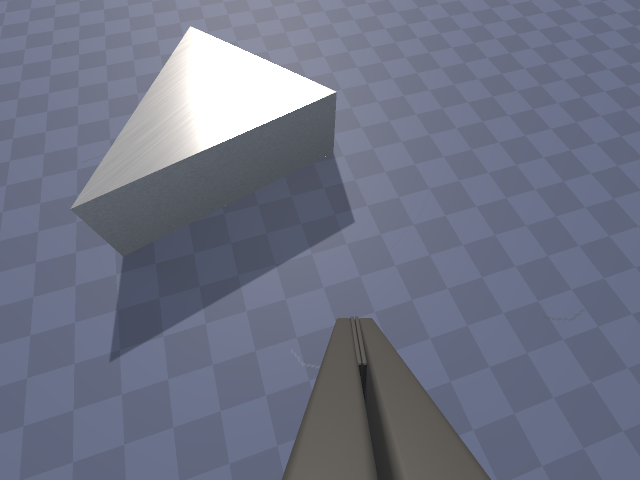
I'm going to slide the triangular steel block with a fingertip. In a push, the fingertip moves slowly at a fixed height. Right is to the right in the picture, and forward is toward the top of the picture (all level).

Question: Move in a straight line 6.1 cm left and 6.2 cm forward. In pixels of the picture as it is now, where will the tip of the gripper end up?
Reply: [168, 153]

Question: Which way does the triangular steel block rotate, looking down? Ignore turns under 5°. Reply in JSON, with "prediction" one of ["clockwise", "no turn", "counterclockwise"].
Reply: {"prediction": "clockwise"}

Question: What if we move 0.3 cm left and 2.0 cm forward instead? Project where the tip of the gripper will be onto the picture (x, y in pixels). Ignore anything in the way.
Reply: [338, 265]
